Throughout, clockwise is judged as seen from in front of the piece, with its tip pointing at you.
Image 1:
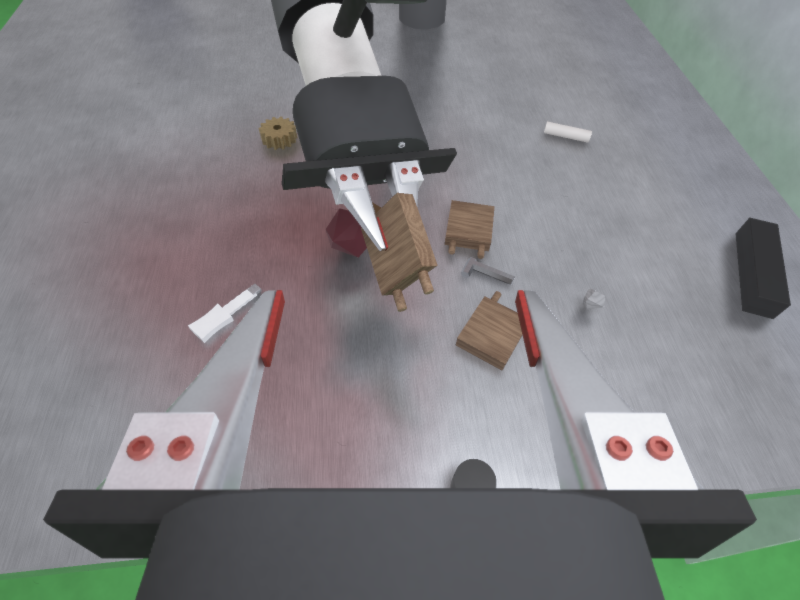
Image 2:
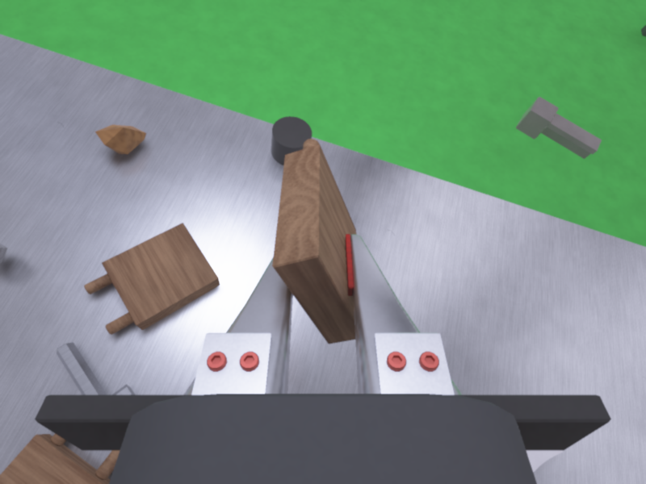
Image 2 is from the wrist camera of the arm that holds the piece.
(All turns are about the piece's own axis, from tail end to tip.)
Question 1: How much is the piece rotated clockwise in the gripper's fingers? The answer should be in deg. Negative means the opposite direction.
20
